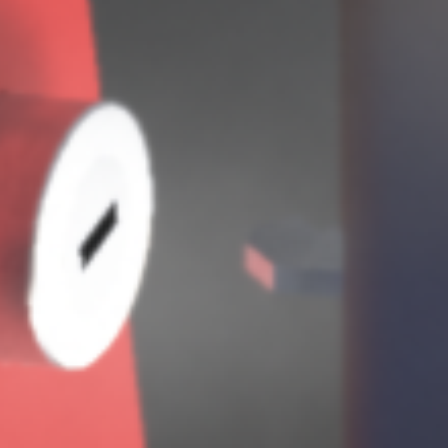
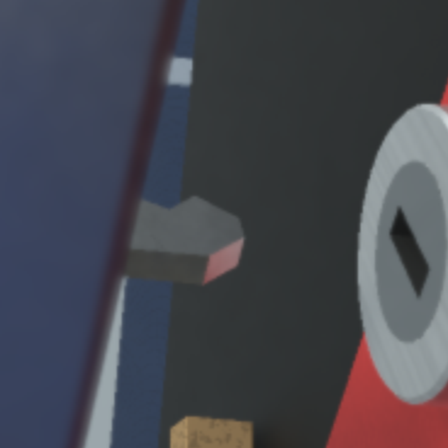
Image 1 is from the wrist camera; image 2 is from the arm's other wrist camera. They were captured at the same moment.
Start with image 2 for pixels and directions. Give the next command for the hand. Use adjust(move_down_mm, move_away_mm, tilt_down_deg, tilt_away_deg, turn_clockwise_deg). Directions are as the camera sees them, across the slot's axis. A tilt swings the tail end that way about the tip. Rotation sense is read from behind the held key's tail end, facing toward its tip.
adjust(-0.6, 0.0, -1, 0, 0)
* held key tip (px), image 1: x=250, y=248
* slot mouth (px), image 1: x=98, y=234
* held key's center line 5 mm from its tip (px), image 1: x=309, y=253
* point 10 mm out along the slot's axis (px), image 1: x=216, y=246
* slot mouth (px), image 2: x=409, y=250
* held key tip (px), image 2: x=238, y=241
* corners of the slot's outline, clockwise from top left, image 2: x=399, y=204, x=430, y=268, x=419, y=300, x=389, y=234
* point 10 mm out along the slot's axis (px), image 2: x=278, y=237
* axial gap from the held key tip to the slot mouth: 13 mm
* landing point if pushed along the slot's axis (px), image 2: x=409, y=258
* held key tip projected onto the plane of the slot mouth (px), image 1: x=96, y=232
